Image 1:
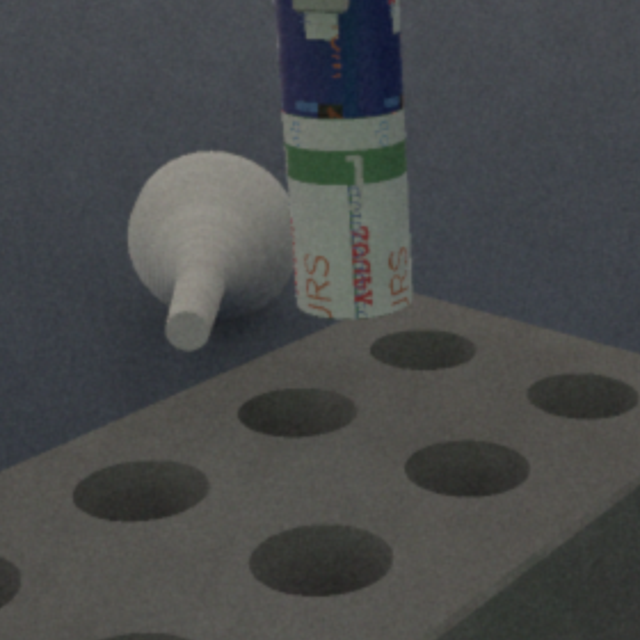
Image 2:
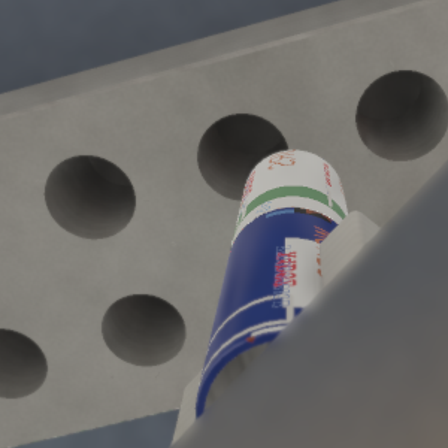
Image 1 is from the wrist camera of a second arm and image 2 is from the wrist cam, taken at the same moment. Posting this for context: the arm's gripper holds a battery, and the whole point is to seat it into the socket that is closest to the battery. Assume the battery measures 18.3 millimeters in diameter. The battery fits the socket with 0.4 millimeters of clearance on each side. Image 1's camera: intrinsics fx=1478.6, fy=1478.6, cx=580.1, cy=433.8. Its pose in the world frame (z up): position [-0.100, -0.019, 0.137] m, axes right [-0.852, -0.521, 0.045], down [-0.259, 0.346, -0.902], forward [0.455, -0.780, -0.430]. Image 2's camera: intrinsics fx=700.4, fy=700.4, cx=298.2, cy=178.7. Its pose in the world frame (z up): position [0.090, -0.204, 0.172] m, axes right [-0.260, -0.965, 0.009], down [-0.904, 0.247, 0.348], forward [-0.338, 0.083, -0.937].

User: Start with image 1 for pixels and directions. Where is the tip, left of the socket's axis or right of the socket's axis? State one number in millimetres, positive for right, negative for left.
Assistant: +9.6
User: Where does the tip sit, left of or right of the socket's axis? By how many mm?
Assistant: Right, 9.6 mm
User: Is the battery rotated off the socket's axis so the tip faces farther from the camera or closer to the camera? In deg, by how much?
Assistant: Closer, 2°
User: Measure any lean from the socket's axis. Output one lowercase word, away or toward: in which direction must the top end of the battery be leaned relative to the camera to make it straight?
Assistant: toward
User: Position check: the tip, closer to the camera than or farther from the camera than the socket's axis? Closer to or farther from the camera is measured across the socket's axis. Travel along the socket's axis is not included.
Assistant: Farther
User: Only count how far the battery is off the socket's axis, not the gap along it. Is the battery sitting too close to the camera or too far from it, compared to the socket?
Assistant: Too far
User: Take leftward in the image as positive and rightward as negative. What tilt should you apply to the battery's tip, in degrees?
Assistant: 2°
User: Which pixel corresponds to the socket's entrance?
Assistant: (298, 411)
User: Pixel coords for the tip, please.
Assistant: (355, 302)
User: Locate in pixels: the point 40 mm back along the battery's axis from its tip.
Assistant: (339, 46)
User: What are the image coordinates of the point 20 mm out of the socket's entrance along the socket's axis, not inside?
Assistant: (293, 294)
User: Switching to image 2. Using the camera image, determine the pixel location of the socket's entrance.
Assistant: (243, 158)
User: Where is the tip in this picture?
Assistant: (293, 197)
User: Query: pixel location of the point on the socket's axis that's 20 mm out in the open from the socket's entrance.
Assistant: (236, 194)
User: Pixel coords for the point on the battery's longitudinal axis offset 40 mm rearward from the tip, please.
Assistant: (292, 297)
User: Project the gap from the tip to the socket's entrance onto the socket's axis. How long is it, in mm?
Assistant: 17.0 mm
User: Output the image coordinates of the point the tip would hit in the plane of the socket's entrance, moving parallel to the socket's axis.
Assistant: (293, 166)
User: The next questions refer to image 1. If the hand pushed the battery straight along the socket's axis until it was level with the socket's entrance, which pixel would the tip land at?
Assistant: (357, 399)
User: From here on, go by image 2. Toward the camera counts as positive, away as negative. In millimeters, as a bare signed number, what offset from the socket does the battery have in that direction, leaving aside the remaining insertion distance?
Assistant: -0.8
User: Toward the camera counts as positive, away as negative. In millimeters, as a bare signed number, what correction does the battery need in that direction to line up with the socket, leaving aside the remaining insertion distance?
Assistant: 0.8
